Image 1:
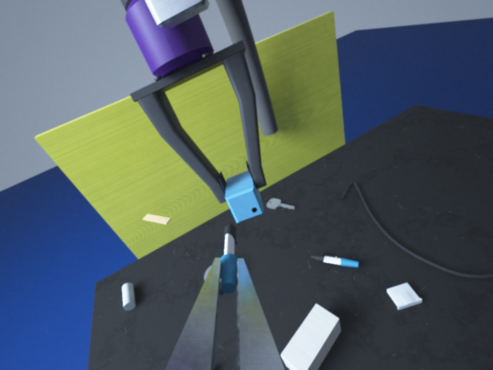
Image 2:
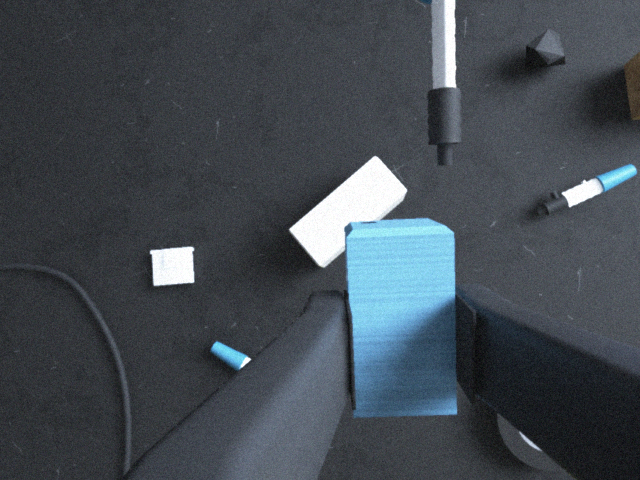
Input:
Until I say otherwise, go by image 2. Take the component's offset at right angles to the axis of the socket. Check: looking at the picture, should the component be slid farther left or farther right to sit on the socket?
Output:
Farther left
